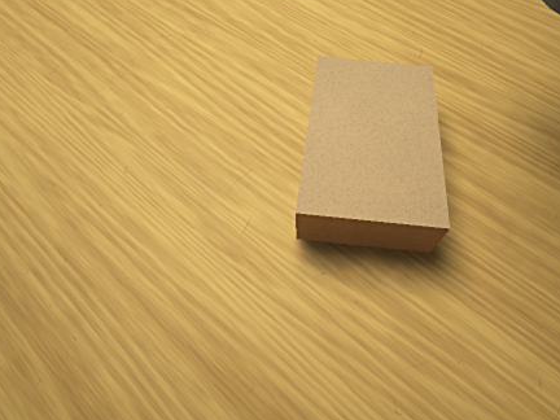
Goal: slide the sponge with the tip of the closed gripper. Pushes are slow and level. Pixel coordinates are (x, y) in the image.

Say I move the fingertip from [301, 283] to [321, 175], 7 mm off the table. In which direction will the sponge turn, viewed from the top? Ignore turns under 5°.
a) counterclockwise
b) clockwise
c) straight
b
